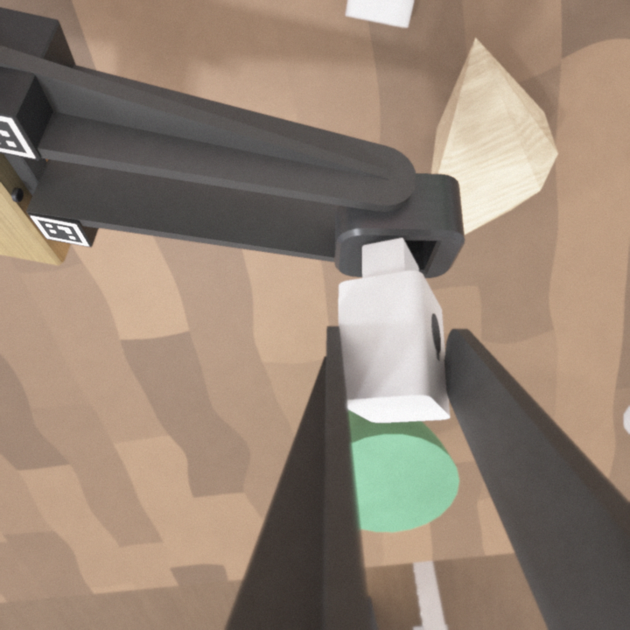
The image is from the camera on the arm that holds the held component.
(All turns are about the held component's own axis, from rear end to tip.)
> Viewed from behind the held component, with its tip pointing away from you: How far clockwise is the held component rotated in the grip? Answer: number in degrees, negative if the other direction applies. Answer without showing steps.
-24
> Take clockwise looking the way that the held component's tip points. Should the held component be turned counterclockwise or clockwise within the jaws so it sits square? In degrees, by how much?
24° clockwise
